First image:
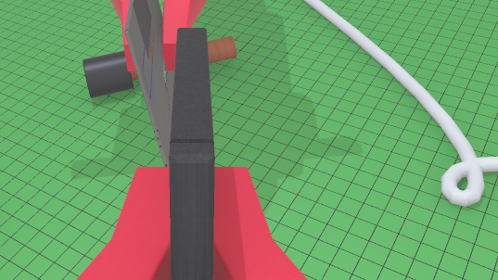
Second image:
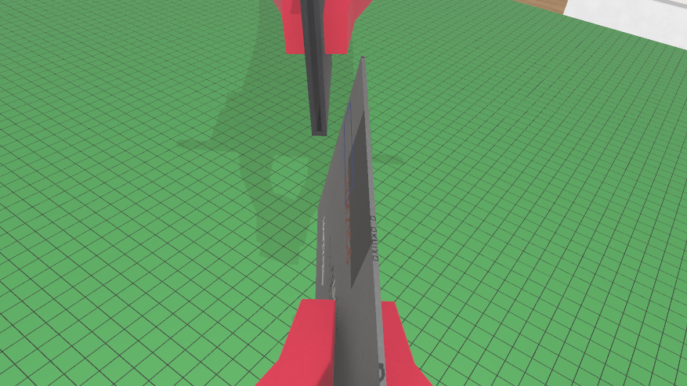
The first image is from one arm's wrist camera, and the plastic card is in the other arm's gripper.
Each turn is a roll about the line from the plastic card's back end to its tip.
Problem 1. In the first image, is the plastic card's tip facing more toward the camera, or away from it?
Toward
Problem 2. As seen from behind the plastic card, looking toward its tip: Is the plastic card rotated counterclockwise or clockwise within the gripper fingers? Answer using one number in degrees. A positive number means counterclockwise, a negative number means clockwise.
-12.0
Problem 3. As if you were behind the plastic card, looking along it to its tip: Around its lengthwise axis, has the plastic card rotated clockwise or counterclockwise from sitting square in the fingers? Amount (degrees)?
Clockwise, 12.0°
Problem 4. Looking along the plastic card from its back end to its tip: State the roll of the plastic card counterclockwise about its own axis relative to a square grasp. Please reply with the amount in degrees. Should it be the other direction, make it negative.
-12.0
